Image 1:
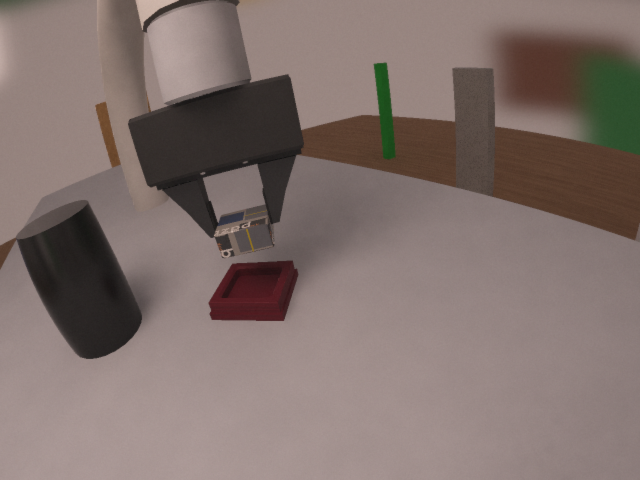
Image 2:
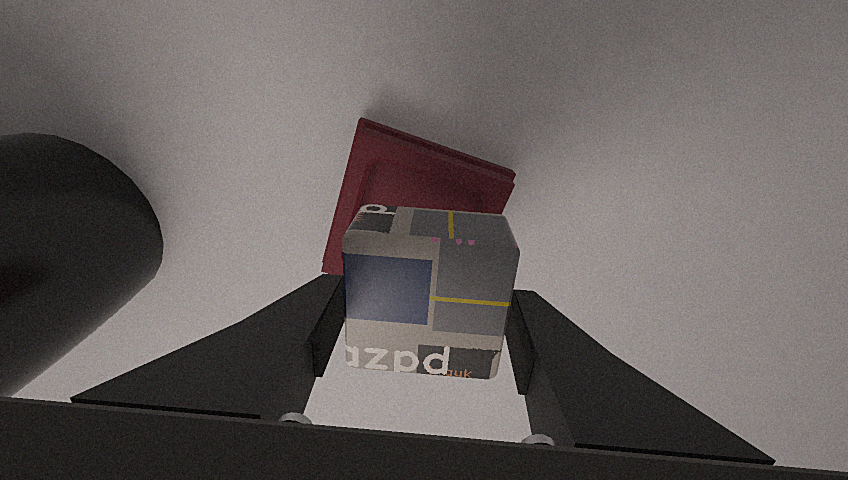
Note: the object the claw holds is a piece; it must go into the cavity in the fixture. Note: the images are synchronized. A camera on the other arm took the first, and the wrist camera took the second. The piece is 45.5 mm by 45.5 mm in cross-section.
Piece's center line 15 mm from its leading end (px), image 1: (244, 225)
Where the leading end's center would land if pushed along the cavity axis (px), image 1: (259, 277)
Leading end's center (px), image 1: (249, 241)
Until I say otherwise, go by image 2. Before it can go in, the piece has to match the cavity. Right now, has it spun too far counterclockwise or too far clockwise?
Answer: counterclockwise
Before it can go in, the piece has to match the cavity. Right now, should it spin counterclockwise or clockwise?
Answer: clockwise
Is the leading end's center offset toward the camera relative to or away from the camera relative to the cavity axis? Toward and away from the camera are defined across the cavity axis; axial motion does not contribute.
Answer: Toward
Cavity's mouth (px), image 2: (412, 231)
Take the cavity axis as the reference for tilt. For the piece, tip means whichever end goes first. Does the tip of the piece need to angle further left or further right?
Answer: Further left
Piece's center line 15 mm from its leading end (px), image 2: (426, 298)
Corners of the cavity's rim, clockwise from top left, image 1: (236, 267), (282, 265), (270, 296), (219, 296)
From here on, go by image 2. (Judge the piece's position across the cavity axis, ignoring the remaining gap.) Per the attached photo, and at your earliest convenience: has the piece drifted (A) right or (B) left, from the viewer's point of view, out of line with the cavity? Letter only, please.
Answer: A
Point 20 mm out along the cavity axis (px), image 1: (246, 262)
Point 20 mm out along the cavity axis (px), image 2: (410, 252)
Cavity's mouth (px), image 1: (252, 280)
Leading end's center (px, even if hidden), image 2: (428, 273)
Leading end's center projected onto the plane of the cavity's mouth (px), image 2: (428, 226)
